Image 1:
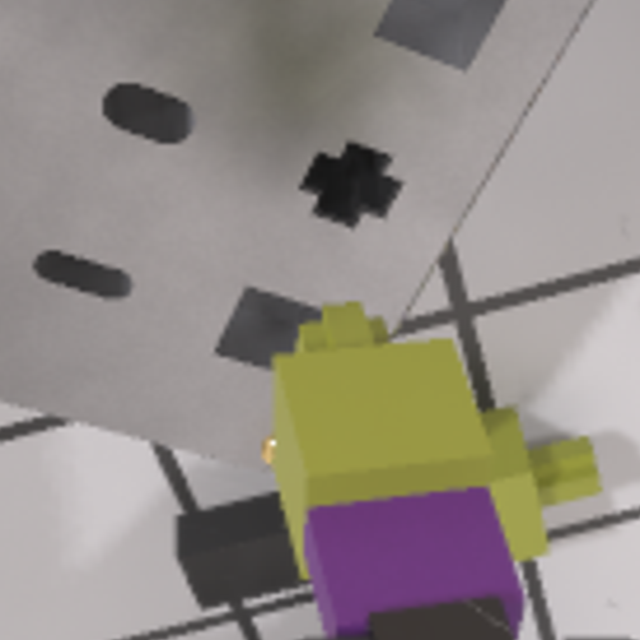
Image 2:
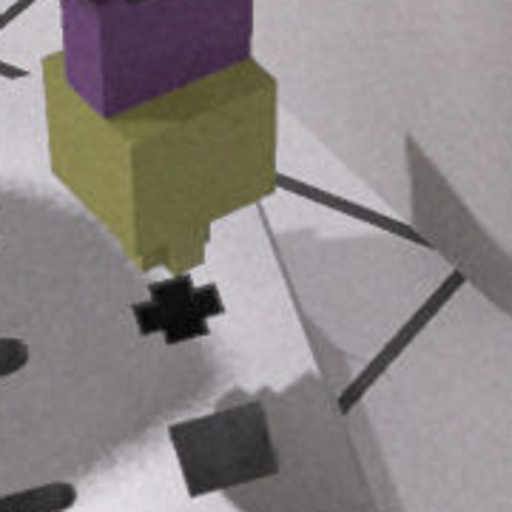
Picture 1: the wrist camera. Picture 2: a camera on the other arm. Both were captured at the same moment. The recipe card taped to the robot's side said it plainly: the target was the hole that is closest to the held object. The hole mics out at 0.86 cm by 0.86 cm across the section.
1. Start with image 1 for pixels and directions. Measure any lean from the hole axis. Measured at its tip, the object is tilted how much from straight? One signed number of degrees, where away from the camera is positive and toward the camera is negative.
-4.2°
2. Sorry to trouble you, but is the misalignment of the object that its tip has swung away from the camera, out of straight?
No
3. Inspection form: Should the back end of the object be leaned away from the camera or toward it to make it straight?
The back end should be leaned 4.2° toward the camera.
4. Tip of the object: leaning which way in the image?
Left
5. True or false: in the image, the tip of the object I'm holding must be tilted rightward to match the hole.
True
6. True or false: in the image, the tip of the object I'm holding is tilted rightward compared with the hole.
False
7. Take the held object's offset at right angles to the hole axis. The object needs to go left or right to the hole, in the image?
Right
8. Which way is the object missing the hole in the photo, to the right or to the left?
It's missing it to the left.
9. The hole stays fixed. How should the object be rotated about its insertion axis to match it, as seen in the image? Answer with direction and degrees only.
clockwise 21.5 degrees
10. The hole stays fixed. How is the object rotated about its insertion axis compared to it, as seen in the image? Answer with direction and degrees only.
counterclockwise 21.5 degrees
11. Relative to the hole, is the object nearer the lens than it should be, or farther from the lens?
Farther
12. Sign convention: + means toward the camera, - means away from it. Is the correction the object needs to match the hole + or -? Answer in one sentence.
The correction is +.
